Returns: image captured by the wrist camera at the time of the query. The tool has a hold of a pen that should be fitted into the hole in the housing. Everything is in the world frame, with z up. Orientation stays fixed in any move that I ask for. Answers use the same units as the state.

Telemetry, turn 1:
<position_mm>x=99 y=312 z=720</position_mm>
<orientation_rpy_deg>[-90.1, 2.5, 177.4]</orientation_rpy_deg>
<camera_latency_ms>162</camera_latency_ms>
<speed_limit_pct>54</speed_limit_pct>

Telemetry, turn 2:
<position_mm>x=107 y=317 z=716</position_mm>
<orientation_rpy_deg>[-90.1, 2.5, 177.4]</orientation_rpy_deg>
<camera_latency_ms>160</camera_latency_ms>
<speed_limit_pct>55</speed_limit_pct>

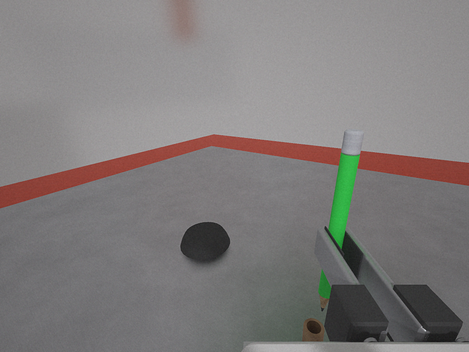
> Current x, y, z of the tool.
x=107 y=317 z=716
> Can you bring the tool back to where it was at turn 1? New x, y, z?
x=99 y=312 z=720
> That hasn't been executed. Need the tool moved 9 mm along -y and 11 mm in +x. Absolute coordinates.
x=118 y=308 z=716
